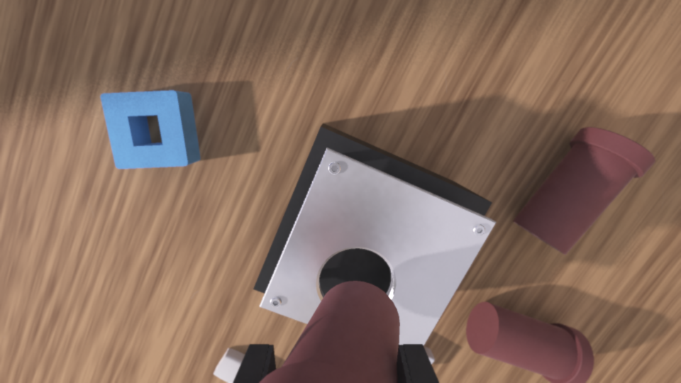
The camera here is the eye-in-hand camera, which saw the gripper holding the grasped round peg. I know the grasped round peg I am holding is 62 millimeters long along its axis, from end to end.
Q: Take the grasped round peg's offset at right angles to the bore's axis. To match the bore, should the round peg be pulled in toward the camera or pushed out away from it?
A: Pulled in

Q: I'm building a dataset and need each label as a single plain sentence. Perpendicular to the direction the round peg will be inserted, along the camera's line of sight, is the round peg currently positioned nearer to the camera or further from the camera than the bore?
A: It is positioned further from the camera.

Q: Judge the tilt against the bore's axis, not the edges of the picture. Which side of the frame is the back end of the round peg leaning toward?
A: Left

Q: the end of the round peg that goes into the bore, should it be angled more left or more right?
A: left

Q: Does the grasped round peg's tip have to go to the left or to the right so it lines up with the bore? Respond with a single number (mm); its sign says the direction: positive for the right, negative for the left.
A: 1

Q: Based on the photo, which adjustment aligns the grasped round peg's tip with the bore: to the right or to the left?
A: Right

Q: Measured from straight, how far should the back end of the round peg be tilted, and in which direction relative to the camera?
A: 9.7°, away from the camera

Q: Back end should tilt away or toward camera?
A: away
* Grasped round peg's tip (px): (357,320)
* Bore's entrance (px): (356,284)
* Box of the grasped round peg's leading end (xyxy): [318, 280, 399, 359]
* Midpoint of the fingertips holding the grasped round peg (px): (336,369)
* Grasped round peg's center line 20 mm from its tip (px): (348,351)
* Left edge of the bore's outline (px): (319,289)
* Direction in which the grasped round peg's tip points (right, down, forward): [0.21, -0.12, 0.97]
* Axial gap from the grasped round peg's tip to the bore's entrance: 16 mm
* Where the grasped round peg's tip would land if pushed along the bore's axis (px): (354,296)
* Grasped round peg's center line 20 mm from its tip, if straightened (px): (363,360)
